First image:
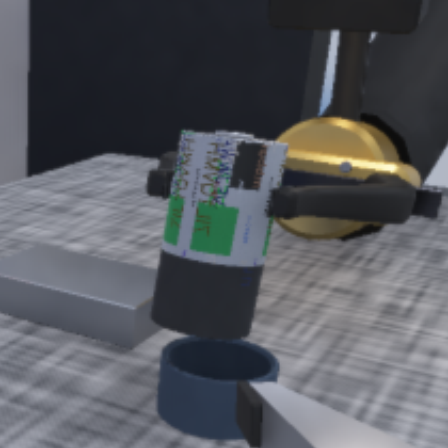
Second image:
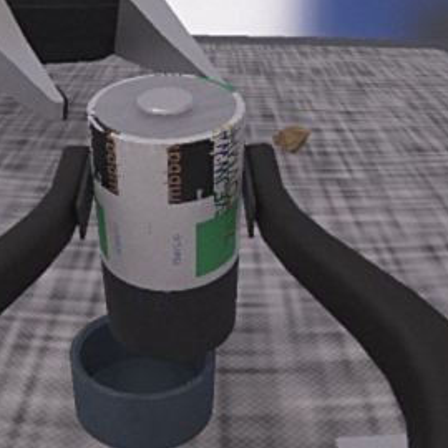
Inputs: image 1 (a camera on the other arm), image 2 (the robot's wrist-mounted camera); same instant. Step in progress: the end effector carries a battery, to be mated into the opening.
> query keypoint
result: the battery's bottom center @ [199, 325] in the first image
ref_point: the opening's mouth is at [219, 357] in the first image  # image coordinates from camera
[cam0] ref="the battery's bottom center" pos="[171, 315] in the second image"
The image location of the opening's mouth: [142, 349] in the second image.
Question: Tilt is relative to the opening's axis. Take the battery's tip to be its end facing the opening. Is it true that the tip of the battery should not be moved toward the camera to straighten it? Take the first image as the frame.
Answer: Yes

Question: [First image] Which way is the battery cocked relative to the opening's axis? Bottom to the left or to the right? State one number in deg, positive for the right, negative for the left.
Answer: -4

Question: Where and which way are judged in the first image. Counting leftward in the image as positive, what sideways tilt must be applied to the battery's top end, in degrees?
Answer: 4°

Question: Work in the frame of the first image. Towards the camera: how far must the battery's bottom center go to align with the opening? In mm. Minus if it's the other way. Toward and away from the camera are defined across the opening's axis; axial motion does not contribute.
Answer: 1

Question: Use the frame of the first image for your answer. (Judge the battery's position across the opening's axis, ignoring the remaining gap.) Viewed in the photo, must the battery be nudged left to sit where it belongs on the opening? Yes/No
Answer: No
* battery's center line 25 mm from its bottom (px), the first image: [213, 251]
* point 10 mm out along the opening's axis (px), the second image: [142, 319]
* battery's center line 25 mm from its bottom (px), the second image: [169, 240]
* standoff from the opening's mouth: 10 mm
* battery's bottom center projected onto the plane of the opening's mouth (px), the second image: [171, 346]
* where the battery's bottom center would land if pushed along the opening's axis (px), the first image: [196, 353]

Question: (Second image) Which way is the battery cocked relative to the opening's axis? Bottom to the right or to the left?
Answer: right

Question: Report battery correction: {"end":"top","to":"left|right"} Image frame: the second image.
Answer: {"end":"top","to":"right"}

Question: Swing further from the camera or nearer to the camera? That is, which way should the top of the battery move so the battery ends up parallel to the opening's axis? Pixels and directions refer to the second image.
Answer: further
